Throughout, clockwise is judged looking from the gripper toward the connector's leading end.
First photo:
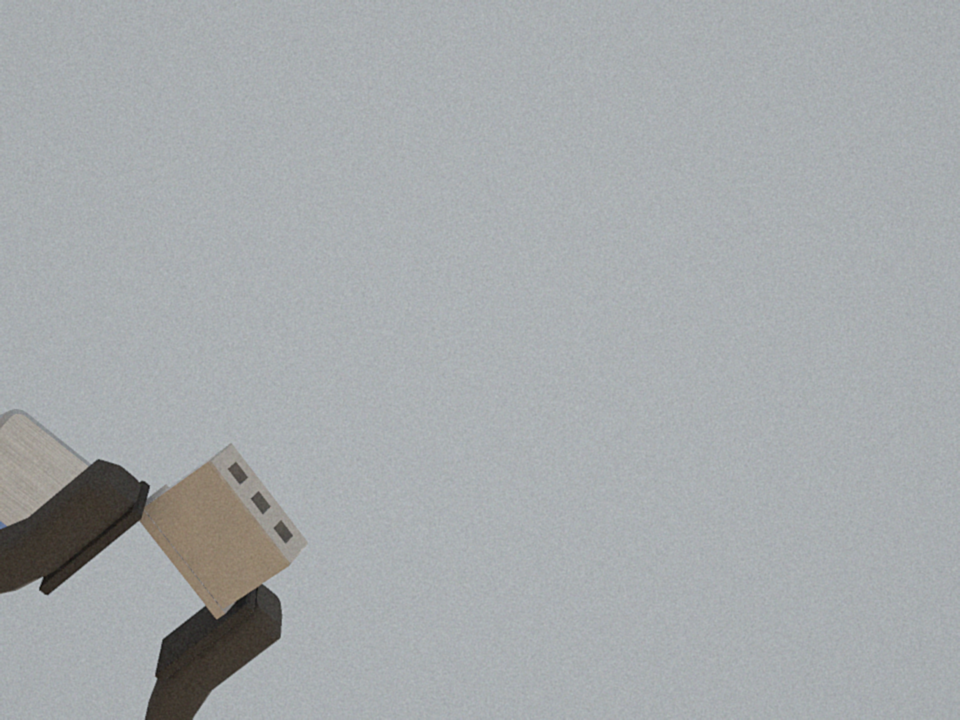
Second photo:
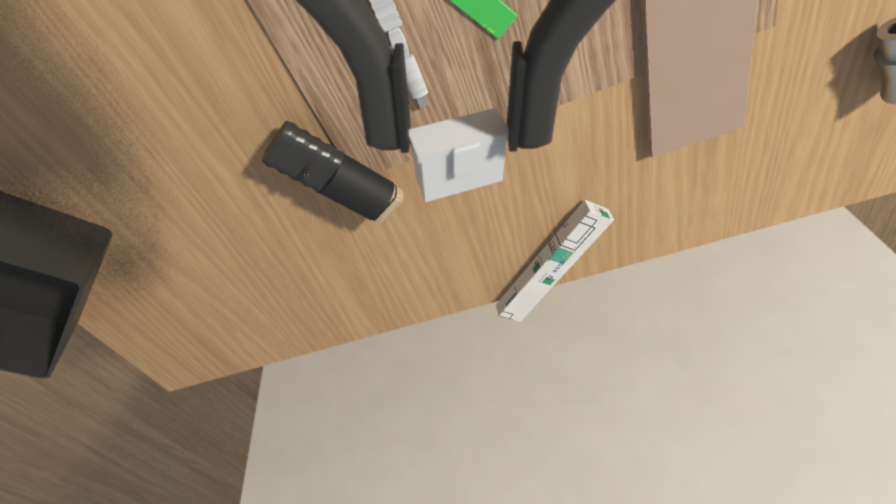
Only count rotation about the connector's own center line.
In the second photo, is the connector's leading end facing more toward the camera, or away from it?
away
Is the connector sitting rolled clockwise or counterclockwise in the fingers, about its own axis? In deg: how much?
counterclockwise, 19 degrees
